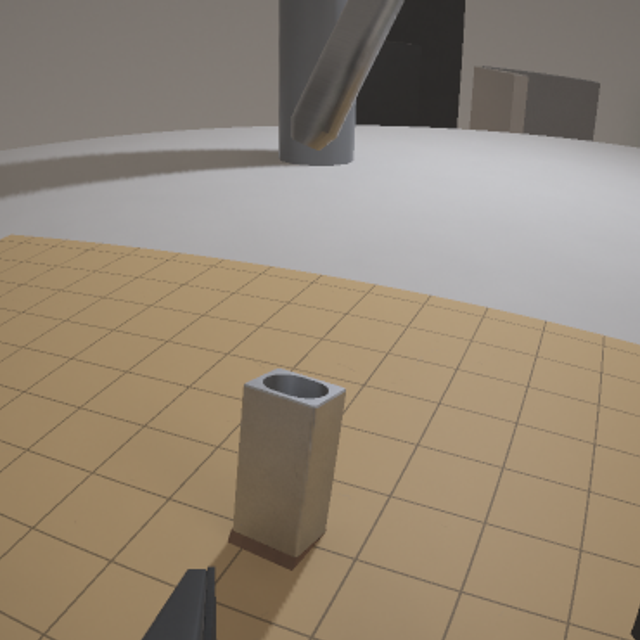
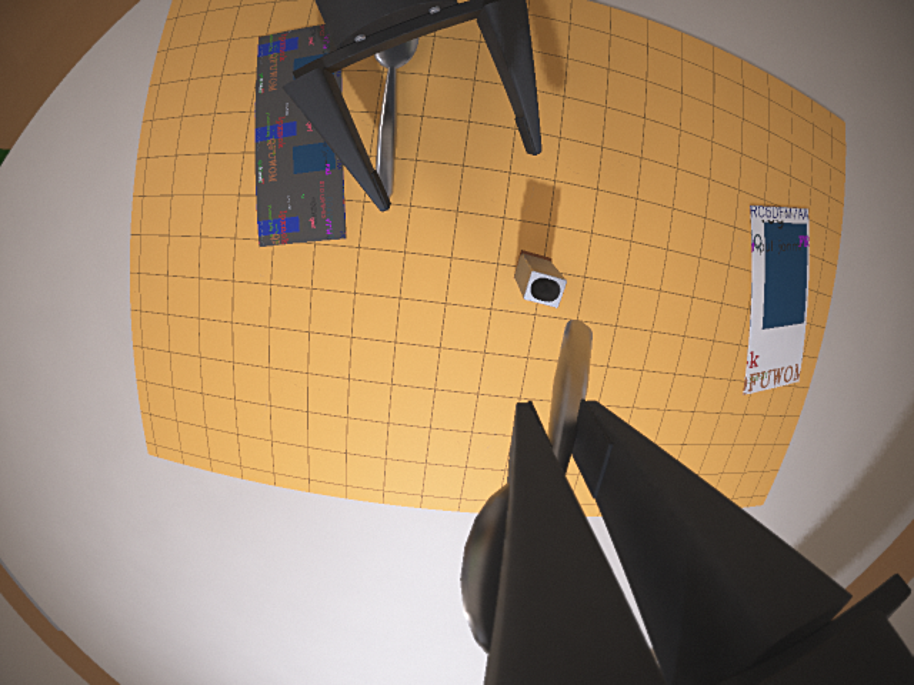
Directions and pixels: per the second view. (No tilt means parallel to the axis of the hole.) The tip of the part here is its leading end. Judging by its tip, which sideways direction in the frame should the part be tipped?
Left
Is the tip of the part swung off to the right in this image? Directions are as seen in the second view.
Yes.
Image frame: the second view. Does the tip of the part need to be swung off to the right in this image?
No.
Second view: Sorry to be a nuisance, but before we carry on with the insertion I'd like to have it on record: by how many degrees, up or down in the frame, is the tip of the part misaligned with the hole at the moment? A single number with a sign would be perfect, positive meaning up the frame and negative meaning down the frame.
+4°
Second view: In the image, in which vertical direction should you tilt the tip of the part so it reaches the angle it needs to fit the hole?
Down
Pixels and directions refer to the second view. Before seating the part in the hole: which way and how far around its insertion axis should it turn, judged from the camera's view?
counterclockwise 15°
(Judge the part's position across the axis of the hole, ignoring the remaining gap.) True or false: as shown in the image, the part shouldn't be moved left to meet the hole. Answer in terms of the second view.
False
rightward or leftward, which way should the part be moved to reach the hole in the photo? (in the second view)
leftward
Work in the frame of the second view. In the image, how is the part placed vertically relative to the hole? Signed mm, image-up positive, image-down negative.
+2.7 mm
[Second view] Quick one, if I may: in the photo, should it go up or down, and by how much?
Down, 2.7 mm
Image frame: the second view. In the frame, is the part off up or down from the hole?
up
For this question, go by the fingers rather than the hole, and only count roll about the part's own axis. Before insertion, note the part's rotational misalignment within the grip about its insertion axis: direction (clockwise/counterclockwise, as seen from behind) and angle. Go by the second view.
Clockwise, 25°
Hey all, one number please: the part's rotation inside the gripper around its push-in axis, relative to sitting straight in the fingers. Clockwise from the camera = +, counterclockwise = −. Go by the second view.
25°
